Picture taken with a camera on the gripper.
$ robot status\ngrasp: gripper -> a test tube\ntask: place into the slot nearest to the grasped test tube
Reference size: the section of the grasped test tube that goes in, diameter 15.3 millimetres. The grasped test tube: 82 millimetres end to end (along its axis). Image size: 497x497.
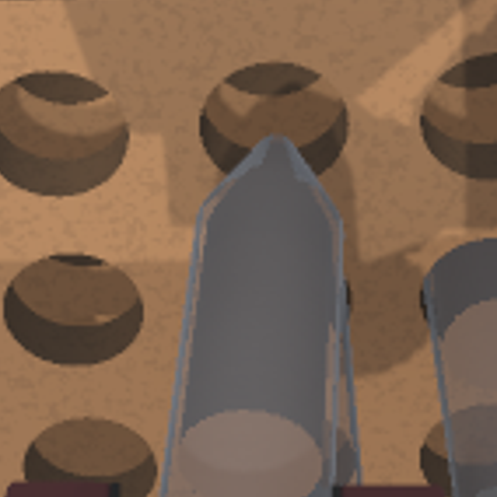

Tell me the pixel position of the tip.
(276, 148)
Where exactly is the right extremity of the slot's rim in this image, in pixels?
(349, 123)
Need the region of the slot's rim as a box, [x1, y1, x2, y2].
[199, 62, 348, 188]
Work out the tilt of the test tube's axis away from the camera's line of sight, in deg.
38°
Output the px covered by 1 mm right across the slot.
9.1
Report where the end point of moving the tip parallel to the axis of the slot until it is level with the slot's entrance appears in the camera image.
(275, 125)
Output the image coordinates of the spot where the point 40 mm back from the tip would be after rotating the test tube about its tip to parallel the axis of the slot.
(286, 388)
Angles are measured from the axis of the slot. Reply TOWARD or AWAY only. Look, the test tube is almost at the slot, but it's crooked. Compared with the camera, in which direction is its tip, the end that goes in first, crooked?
TOWARD
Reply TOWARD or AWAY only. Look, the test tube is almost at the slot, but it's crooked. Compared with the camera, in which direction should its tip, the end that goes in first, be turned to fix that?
AWAY
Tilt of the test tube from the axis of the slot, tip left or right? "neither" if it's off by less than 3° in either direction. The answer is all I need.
right
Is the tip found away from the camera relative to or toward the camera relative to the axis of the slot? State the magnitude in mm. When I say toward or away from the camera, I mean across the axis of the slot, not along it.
toward, 0.1 mm
